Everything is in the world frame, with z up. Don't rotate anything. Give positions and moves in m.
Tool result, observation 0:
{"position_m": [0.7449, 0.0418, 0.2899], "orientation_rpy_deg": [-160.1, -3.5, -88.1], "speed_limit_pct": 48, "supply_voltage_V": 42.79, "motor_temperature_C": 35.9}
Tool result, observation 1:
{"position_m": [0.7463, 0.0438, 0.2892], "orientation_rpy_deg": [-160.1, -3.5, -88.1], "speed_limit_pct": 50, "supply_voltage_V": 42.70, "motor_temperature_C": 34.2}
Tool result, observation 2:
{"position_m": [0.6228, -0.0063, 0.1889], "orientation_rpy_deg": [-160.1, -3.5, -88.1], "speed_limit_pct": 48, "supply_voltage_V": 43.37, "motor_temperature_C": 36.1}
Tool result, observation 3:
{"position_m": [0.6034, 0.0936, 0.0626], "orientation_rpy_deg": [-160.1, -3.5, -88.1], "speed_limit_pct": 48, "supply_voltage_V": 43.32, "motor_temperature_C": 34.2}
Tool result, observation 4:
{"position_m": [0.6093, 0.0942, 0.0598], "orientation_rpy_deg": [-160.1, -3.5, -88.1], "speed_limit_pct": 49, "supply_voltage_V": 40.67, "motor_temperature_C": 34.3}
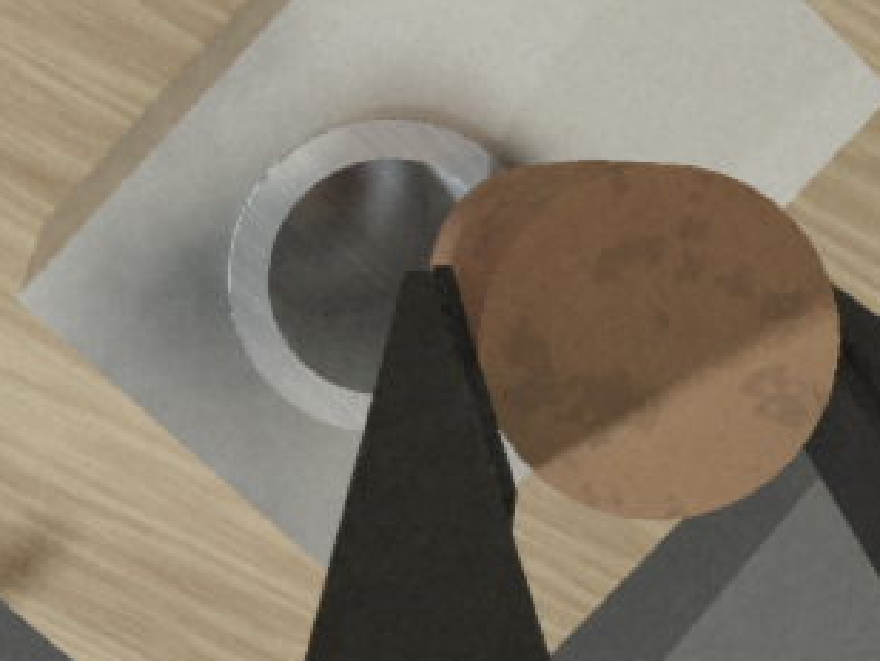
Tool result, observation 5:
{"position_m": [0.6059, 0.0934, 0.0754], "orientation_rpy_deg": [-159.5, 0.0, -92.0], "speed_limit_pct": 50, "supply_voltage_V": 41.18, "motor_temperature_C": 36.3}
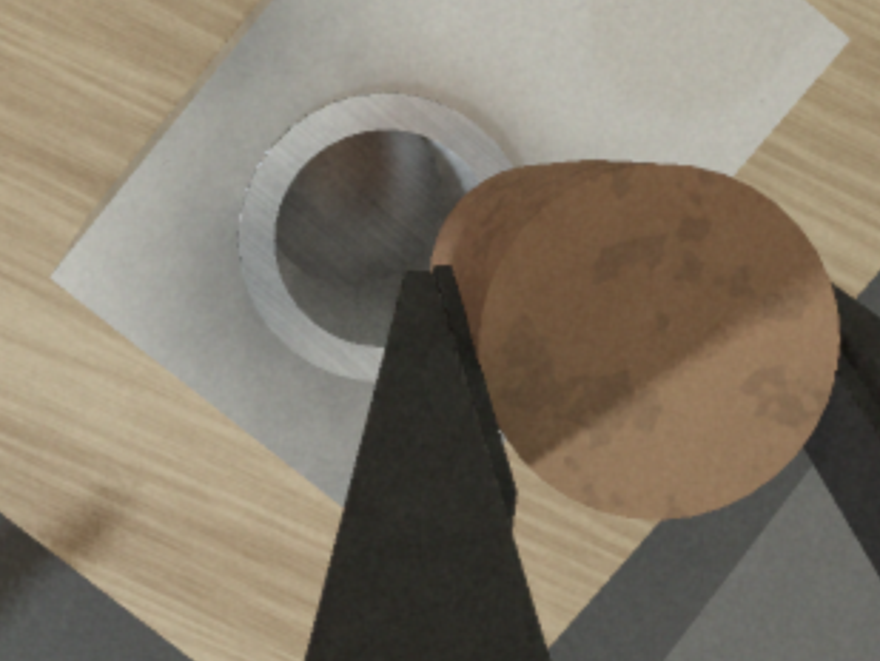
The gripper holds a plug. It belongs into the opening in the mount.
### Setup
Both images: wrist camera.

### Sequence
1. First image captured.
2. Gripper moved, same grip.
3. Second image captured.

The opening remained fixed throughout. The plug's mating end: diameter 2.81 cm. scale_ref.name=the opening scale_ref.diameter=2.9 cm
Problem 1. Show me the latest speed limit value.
50%

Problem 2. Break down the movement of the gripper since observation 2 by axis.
[-0.0169, 0.0997, -0.1135]

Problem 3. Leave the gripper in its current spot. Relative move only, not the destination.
[0.0000, 0.0000, 0.0000]
